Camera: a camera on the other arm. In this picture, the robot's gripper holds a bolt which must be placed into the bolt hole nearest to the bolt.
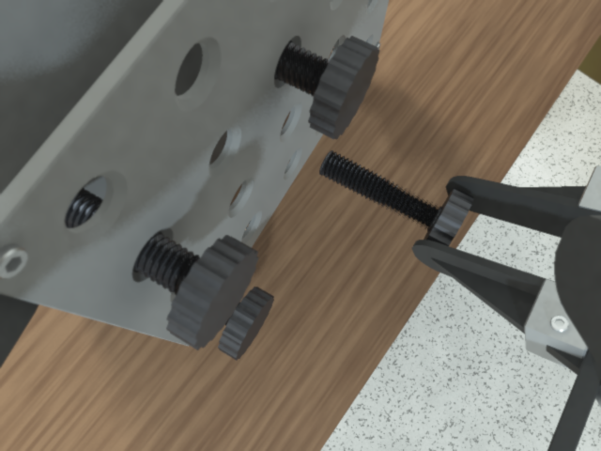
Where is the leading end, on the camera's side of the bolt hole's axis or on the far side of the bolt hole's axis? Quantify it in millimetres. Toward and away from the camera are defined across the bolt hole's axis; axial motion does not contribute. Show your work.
Leading end at [325, 162], bolt hole at [293, 163]
Gap along the axis ≈ 14.4 mm
Pushed straight in, it lands at [296, 146]
Its miss has a component of 4.9 px towards the camera
Scale that way ≈ 0.56 px/mm
Offset = 4.9 / 0.56 = 8.8 mm
Answer: 8.8 mm to the camera's side

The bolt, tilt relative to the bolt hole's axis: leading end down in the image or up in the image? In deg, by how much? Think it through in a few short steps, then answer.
Leading end at [325, 162]
50 mm back along its center line: [433, 218]
If it were straight, that would be at [433, 217]
The difference has a component of 0.5 px down in the image
At about 2.51 px/mm, that's 0.5 / 2.51 = 0.2 mm
Its tail end leans asin(0.2 / 50) = 0° that way
Answer: 0°

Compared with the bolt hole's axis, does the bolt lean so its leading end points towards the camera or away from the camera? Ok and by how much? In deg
2° away
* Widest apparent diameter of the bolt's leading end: 28 px
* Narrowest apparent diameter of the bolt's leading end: 6 px
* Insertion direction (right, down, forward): [-0.87, -0.47, 0.16]
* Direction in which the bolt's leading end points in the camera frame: [-0.86, -0.48, 0.19]
